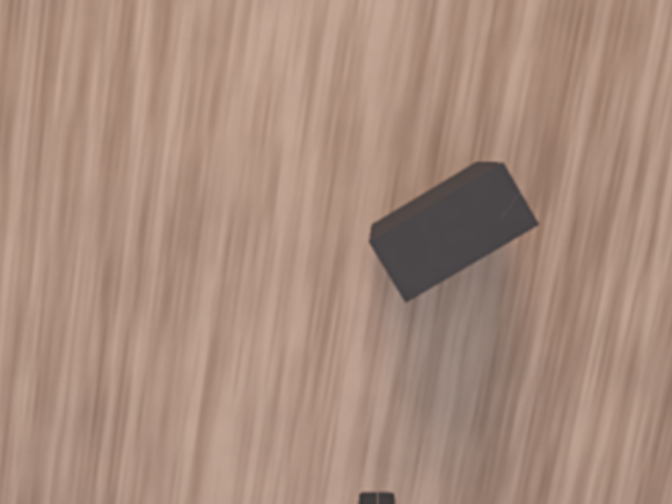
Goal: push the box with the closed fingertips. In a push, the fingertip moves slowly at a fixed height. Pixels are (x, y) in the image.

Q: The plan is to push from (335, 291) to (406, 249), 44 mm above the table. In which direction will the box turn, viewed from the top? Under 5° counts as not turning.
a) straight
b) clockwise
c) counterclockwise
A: a

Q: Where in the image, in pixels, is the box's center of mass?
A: (444, 224)

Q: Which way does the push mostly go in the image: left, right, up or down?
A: right
